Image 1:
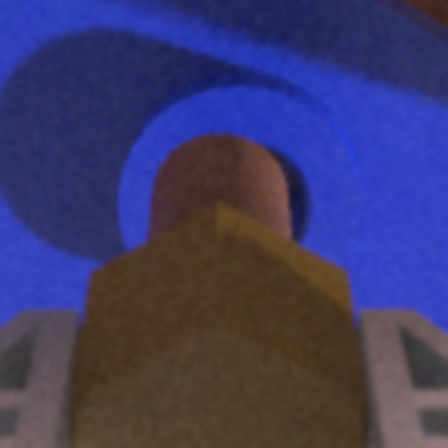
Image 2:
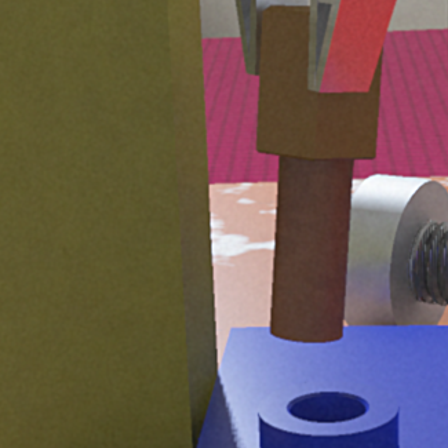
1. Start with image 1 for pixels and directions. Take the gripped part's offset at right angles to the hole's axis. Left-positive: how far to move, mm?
-1 mm
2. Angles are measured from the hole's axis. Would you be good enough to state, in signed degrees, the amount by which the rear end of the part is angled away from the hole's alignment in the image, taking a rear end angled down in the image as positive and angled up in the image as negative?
+7°
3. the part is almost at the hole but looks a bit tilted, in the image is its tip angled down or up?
its tip is angled up.
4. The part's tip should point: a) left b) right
b
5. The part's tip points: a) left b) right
a
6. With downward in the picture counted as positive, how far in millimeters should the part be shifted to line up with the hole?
+4 mm
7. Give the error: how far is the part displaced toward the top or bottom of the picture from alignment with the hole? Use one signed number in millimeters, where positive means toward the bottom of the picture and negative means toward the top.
-4 mm
